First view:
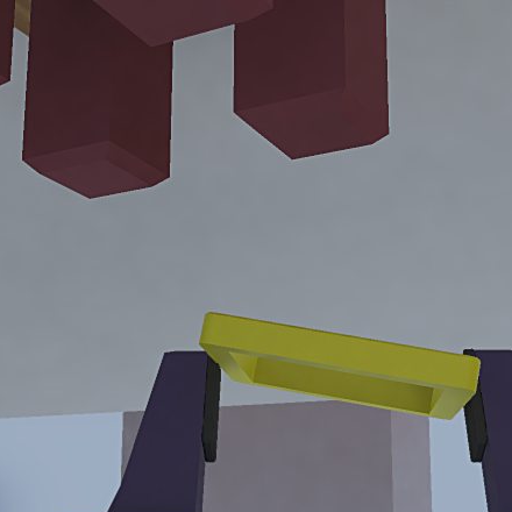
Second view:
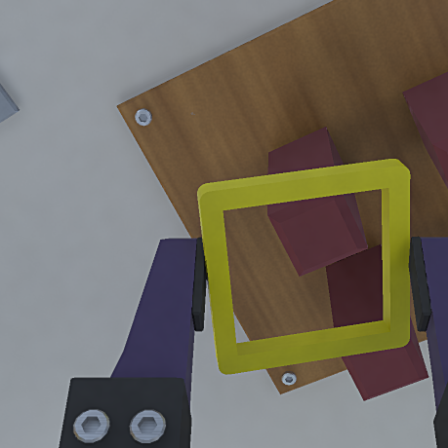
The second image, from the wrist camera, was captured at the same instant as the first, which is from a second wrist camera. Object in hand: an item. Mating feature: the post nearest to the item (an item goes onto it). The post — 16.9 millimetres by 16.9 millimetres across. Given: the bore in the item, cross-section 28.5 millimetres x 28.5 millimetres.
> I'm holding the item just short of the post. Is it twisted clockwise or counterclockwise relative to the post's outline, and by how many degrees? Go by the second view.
Clockwise, 21.3 degrees.
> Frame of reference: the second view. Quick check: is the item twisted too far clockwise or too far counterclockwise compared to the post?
clockwise
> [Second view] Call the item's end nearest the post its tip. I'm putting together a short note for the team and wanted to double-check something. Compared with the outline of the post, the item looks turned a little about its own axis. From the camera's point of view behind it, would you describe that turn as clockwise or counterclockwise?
Clockwise
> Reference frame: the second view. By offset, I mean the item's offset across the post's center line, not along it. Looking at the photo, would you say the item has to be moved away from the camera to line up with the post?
Yes
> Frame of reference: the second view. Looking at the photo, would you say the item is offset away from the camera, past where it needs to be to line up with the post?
No
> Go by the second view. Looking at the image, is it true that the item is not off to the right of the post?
Yes
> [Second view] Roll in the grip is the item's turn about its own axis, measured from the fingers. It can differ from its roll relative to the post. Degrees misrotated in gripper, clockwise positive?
-3.7°
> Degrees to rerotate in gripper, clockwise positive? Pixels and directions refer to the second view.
+3.7°
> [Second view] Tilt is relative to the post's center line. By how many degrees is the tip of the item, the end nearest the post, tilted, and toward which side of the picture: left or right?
10.9° to the left
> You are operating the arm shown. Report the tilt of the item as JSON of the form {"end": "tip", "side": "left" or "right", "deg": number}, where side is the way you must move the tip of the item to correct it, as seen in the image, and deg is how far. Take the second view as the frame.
{"end": "tip", "side": "right", "deg": 10.9}
